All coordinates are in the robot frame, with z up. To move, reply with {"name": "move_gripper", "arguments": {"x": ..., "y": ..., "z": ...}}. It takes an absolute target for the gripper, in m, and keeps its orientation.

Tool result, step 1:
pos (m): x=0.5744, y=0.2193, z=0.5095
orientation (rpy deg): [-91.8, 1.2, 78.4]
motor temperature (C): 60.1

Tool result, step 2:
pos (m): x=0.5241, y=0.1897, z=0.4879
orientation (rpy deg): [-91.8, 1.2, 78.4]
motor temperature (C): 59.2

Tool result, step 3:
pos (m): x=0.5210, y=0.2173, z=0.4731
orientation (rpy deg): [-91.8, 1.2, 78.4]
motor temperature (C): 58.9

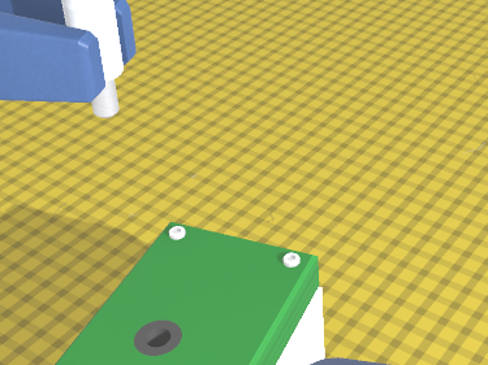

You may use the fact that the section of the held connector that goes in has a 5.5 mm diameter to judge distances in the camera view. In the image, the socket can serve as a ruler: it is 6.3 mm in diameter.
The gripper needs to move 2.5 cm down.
{"name": "move_gripper", "arguments": {"x": 0.5210, "y": 0.2173, "z": 0.4481}}
